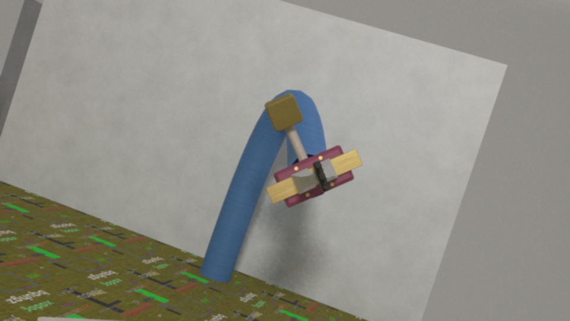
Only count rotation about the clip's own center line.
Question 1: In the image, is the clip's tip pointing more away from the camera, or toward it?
toward
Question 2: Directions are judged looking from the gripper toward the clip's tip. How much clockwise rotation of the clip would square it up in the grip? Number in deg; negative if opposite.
4
